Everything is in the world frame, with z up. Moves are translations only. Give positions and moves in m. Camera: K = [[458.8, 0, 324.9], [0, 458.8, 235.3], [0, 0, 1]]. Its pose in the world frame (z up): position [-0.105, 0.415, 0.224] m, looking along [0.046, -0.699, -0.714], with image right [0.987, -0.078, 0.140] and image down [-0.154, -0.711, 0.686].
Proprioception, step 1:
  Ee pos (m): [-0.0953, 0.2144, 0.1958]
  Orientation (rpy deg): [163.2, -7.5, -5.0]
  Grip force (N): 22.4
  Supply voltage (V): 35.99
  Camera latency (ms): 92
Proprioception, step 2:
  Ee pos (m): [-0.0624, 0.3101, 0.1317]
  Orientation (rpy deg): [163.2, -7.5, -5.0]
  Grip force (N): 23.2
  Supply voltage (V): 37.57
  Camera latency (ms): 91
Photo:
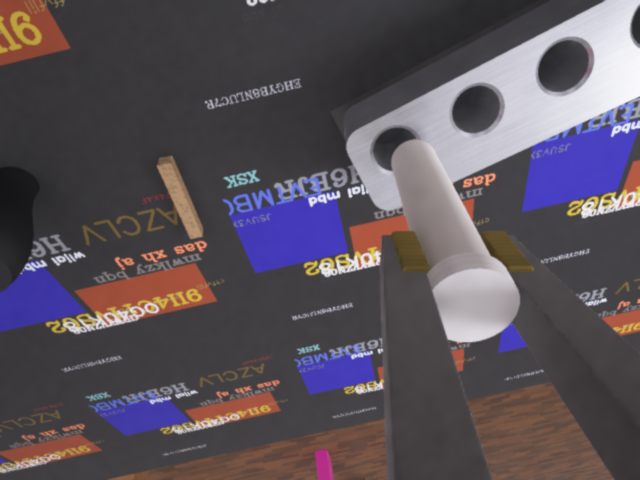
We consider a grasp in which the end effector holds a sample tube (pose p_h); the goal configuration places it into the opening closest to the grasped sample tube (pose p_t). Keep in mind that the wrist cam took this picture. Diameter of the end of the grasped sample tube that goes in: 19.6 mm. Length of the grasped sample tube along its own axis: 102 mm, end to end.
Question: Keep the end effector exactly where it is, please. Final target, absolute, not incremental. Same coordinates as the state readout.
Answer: [-0.0624, 0.3101, 0.1317]
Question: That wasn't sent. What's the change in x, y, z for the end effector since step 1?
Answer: [0.0329, 0.0957, -0.0641]
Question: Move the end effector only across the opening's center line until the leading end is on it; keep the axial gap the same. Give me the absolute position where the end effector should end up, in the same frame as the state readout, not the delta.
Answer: [-0.0683, 0.3113, 0.1306]
